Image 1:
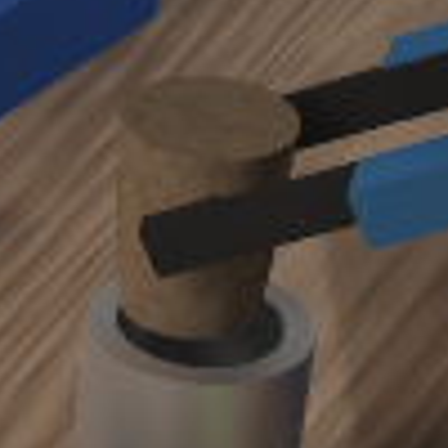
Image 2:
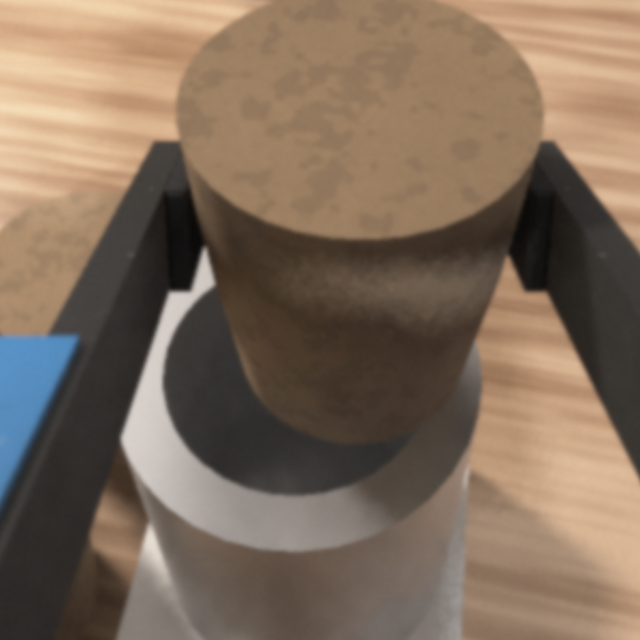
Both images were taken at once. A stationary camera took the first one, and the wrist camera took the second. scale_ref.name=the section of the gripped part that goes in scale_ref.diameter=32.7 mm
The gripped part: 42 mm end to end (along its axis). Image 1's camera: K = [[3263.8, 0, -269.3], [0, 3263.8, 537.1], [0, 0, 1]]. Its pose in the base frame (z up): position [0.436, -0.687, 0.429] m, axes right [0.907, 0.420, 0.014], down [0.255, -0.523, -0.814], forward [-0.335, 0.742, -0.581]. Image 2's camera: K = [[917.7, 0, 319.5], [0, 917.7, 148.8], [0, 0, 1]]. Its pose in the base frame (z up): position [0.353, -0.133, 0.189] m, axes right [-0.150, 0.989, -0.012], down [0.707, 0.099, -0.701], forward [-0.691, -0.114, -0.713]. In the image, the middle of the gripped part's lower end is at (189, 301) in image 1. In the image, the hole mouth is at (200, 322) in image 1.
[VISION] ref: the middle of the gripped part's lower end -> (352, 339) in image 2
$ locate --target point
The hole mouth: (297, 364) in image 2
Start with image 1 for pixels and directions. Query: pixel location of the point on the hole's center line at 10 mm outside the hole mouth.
(205, 279)

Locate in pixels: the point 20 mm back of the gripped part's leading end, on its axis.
(198, 214)

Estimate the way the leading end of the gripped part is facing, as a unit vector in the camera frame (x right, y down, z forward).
[-0.01, 0.81, 0.58]

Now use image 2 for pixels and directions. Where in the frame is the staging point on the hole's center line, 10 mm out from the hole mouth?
(294, 318)

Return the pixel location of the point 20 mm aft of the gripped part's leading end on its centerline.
(355, 240)

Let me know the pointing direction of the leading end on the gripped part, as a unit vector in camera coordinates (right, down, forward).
[0.01, 0.70, 0.71]

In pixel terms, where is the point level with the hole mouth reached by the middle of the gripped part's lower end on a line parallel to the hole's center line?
(352, 340)

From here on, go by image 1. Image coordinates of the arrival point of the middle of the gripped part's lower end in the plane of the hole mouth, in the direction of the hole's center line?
(189, 302)

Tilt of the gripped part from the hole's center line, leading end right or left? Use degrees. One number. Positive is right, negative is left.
0

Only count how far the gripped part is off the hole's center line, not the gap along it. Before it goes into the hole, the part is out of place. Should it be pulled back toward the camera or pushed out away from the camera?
Pulled back

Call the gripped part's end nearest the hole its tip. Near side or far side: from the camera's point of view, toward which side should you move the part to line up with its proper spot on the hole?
Near side

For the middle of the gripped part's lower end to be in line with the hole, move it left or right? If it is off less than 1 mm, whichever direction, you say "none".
Right

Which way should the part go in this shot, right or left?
It should go right.

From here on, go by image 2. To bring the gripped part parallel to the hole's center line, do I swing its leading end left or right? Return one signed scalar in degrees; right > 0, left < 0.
0
